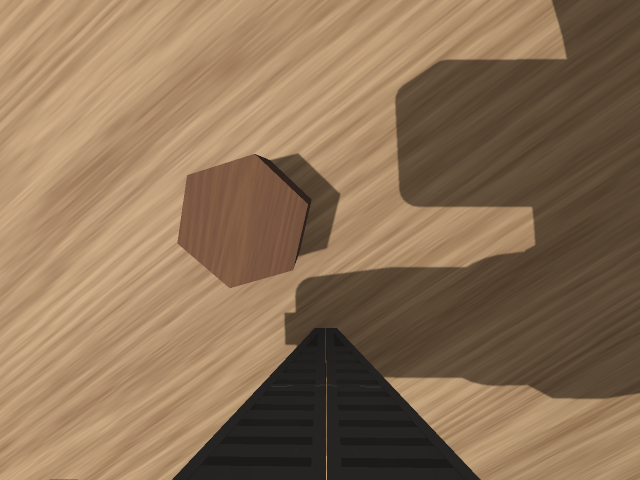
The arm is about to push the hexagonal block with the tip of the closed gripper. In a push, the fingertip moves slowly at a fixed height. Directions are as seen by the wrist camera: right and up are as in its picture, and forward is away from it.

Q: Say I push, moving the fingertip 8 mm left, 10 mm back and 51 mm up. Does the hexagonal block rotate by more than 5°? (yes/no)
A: yes

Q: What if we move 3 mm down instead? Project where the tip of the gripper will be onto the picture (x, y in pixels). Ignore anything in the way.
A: [325, 350]

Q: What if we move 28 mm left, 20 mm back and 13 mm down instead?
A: [241, 402]

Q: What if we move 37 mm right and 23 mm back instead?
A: [444, 369]
